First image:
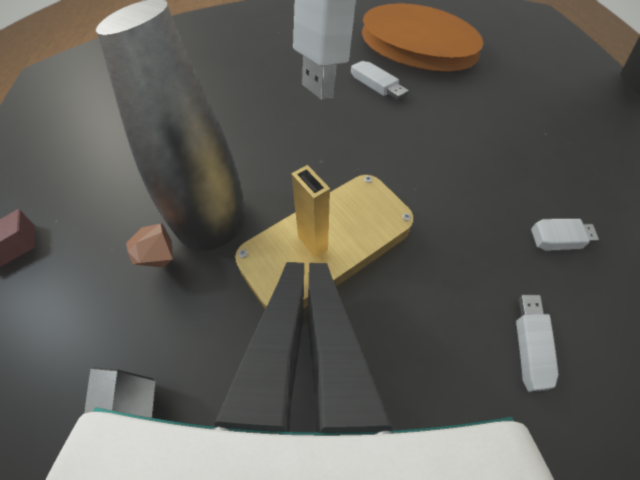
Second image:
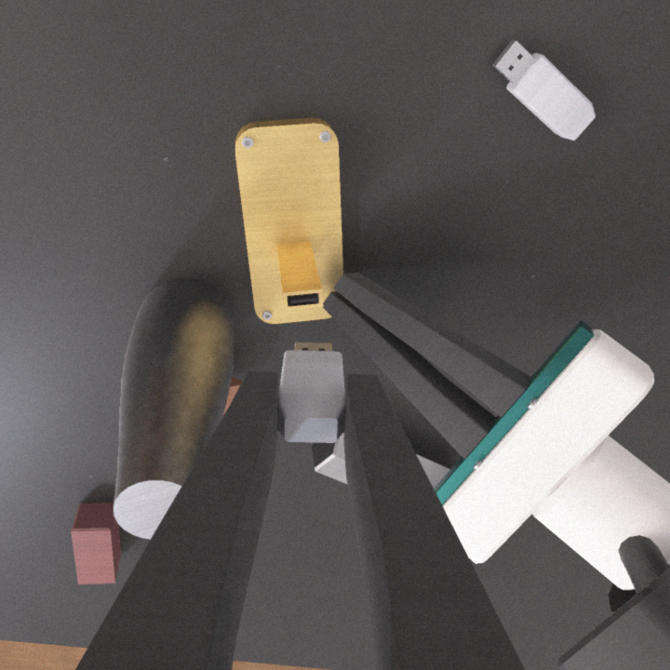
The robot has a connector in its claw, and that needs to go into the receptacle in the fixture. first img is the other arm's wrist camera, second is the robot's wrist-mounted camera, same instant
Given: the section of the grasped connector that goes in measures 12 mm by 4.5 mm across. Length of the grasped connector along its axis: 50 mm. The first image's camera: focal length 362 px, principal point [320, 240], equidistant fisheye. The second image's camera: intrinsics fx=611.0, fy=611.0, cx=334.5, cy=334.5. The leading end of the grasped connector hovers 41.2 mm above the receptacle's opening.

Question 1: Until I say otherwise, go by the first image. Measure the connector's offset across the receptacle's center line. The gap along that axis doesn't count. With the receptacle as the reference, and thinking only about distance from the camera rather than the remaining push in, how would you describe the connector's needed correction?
Closer to the camera
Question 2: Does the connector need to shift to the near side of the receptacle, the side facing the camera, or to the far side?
near
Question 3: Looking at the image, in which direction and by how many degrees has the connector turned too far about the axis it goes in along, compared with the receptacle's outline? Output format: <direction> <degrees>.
clockwise 5
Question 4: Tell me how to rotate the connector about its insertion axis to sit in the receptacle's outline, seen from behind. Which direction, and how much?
Counterclockwise, 5 degrees
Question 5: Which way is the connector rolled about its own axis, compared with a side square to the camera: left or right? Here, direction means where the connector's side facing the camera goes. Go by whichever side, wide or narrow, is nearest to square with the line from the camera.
right
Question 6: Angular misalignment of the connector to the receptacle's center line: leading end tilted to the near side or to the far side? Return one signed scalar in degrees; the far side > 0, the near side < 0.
-10
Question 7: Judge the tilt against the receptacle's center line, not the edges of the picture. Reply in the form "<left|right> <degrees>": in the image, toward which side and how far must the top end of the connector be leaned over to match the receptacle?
left 4
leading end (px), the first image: [317, 90]
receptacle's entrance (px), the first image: [310, 180]
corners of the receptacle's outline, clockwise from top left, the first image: [296, 174], [306, 168], [324, 187], [314, 193]
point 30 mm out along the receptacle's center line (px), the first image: [308, 122]
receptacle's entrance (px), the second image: [303, 299]
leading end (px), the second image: [313, 348]
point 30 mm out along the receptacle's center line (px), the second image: [310, 340]
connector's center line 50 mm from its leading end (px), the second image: [311, 429]
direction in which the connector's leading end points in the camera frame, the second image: [-0.02, -0.38, 0.92]
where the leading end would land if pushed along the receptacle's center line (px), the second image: [302, 291]
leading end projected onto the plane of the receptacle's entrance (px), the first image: [318, 176]
